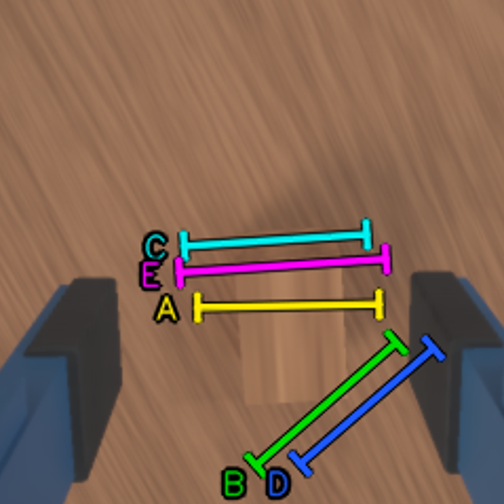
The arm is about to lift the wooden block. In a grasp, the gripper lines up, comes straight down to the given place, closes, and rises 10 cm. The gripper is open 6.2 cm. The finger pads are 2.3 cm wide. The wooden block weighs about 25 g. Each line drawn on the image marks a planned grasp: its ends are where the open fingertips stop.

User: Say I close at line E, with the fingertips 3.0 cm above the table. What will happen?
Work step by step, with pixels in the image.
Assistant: Open fingertips: (179, 272) and (386, 259)
Way in: clear.
Between the pads: nothing. They close 0.4 cm short of it.
Answer: The fingers miss it, and close on air.
